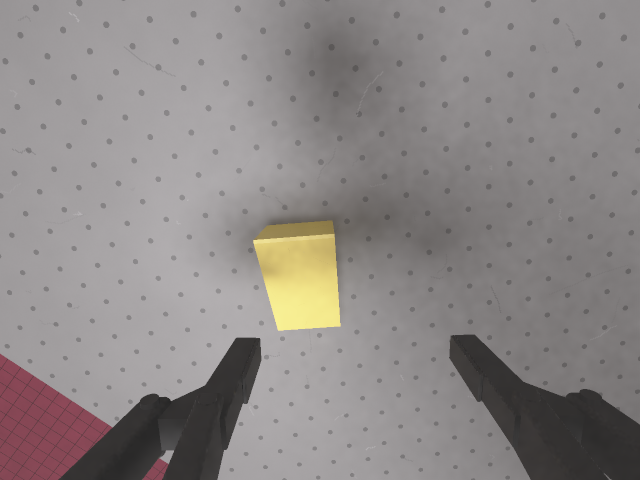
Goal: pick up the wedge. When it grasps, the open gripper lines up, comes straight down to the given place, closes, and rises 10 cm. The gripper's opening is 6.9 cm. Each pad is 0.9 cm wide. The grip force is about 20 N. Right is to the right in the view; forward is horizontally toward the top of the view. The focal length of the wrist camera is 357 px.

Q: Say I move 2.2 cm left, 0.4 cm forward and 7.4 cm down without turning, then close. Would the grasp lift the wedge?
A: Yes.

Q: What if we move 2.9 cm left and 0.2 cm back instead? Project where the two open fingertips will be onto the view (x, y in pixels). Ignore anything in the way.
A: (181, 353) and (368, 351)

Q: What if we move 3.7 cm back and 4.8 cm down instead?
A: (279, 367) and (412, 366)
